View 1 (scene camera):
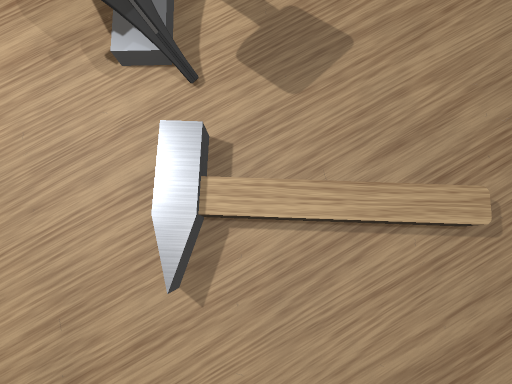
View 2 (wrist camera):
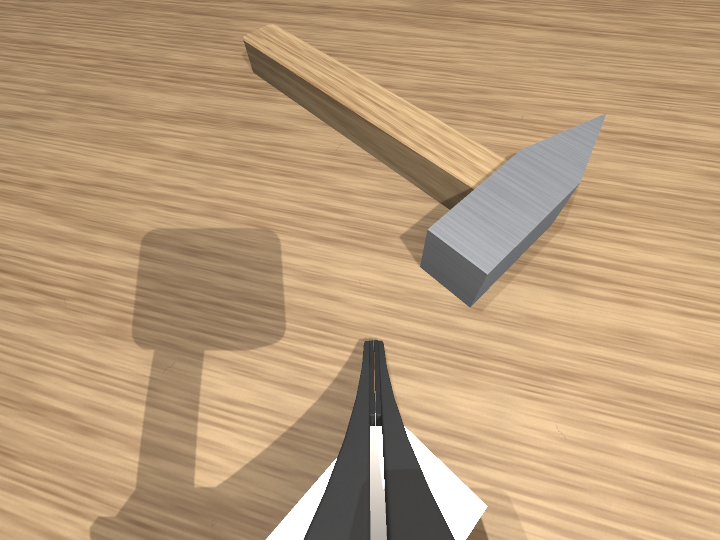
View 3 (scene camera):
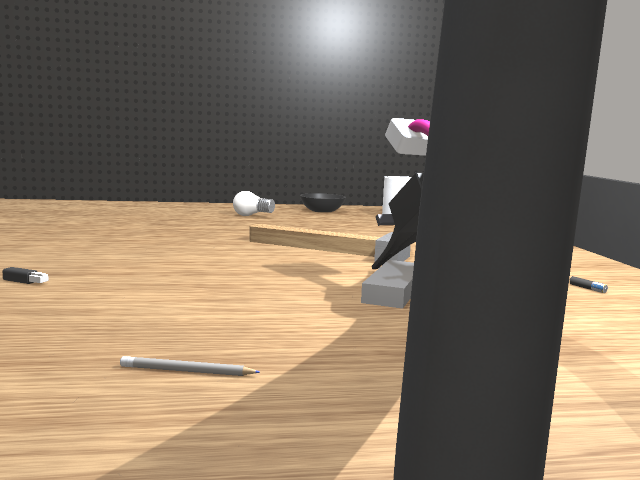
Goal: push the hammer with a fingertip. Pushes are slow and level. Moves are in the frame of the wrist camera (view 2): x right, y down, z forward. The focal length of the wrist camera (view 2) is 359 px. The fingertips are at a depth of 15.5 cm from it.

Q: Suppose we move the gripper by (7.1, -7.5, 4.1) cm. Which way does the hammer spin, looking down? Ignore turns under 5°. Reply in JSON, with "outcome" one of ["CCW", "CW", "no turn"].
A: {"outcome": "no turn"}

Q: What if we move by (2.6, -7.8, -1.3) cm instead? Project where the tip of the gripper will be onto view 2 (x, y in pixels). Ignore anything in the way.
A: (441, 155)
